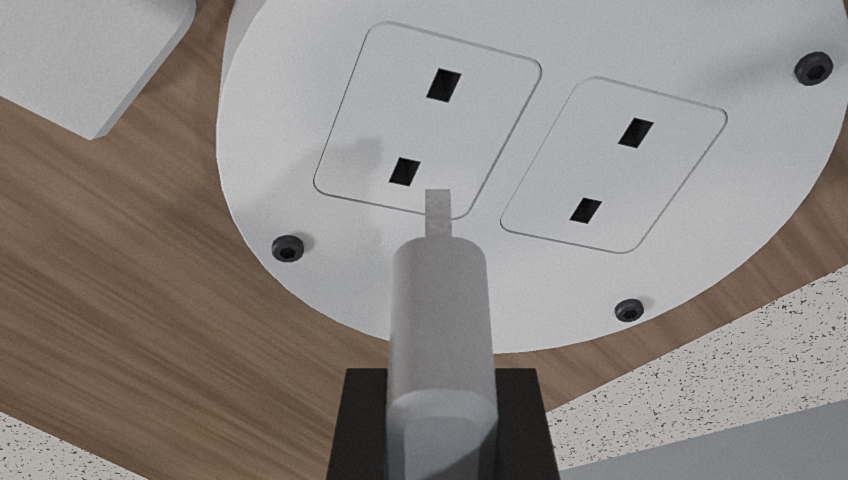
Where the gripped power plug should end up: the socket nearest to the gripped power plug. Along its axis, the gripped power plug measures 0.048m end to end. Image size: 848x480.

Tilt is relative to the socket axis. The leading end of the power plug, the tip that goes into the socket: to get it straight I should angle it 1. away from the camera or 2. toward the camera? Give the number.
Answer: 2

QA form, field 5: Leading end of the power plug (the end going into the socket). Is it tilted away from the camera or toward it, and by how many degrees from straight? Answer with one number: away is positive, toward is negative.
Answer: 5°

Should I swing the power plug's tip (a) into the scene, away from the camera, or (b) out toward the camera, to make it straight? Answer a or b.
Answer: b

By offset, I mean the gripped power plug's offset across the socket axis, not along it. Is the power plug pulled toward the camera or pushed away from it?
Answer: pulled

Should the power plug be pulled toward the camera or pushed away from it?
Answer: pushed

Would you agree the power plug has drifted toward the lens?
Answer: Yes

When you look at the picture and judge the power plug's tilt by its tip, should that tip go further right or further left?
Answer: The tip should go further left.

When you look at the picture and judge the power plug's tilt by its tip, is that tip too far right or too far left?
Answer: The tip is too far right.

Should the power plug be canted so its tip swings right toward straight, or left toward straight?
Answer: Left

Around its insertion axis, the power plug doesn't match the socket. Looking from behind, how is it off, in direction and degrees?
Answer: Counter-clockwise by 20°

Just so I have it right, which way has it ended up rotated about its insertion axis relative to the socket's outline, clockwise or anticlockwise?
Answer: Anticlockwise

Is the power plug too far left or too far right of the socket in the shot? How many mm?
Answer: Left, 0.7 mm
